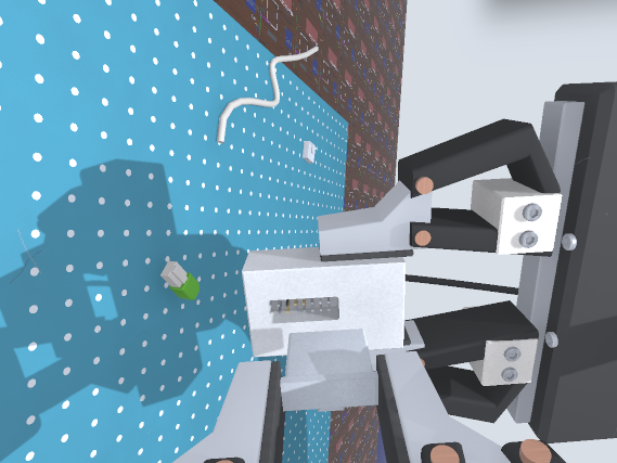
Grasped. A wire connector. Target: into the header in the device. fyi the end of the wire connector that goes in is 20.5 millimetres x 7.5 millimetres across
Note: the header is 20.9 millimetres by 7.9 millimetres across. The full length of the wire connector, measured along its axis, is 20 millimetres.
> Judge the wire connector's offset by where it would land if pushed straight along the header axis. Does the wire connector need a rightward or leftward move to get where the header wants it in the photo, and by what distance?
Leftward, 6.6 mm

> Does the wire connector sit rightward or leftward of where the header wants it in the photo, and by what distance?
Rightward, 6.6 mm

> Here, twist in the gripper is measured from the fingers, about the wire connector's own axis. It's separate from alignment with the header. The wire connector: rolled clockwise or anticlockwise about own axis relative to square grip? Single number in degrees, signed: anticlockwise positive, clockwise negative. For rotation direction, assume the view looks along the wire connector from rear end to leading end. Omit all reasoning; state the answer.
0

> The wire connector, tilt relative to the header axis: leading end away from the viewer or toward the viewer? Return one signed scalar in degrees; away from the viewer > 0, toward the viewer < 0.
0

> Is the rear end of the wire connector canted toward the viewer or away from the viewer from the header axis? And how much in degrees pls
0°

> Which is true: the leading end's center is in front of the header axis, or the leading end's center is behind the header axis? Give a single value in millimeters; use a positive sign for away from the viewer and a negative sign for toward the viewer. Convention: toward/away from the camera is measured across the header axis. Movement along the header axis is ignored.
3.4

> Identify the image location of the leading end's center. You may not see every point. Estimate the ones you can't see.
(327, 341)

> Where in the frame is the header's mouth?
(303, 310)

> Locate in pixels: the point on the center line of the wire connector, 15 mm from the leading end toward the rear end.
(329, 378)

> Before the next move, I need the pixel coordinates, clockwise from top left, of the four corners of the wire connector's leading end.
(288, 332), (364, 327), (364, 350), (290, 355)

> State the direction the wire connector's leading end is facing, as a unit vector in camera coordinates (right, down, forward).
[-0.05, -0.36, 0.93]

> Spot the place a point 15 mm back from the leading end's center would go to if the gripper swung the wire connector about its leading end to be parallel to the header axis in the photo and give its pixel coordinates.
(329, 378)

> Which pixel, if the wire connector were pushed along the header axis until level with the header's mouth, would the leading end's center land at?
(326, 319)

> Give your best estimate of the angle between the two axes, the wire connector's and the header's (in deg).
0
